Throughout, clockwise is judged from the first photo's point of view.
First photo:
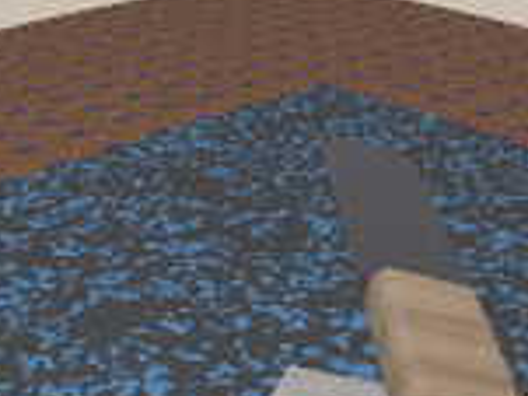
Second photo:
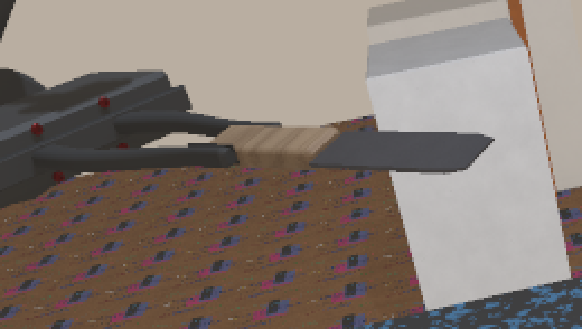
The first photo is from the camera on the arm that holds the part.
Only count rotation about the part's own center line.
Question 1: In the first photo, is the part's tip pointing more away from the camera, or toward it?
away
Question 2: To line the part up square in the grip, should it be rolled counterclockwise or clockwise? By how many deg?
12° counterclockwise
